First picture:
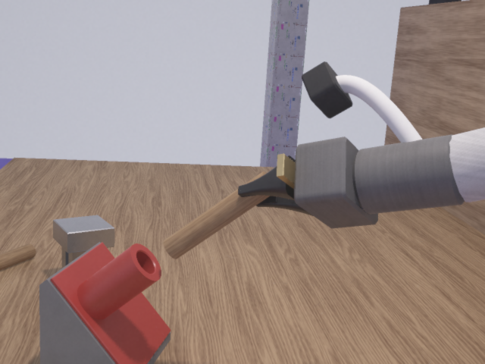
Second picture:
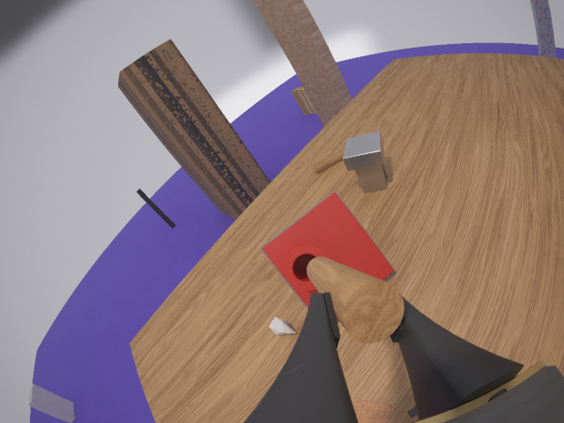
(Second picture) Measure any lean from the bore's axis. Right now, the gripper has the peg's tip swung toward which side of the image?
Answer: Left

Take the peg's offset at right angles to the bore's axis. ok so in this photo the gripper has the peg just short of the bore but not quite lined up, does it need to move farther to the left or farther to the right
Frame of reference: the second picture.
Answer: farther to the left

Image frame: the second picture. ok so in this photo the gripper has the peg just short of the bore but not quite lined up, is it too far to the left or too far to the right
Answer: too far to the right
